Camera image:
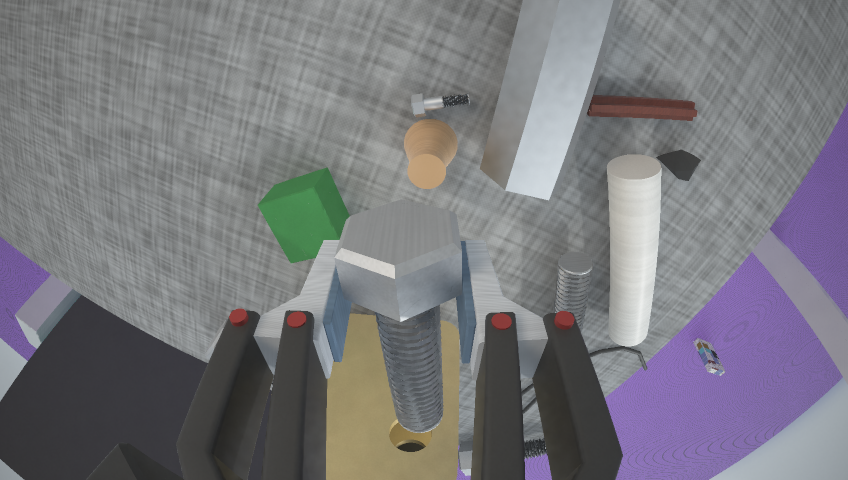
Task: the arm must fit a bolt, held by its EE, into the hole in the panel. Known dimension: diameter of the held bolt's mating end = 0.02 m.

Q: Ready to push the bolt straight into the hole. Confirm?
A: No. Swing the bolt's tail end 4.4 deg to the right, pivoting on its leading end. Move the bolt 4.1 mm to the left and 6.1 mm away from the viewer. Then slide it straight in.

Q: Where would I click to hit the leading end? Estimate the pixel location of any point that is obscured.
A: (419,413)

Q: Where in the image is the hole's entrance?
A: (410,433)

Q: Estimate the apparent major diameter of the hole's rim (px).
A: 43 px

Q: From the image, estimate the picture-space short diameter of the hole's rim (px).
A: 37 px

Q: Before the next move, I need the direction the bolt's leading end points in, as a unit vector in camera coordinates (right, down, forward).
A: [0.06, 0.84, 0.54]

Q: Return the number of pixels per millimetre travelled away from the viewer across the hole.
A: 1.8

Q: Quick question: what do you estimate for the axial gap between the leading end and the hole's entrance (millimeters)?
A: 31.0 mm

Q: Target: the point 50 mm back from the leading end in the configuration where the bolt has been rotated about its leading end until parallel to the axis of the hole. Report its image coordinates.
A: (422,336)

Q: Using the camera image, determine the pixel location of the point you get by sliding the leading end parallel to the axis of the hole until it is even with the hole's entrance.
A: (418,444)

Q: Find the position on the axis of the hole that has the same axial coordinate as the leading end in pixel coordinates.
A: (410,401)
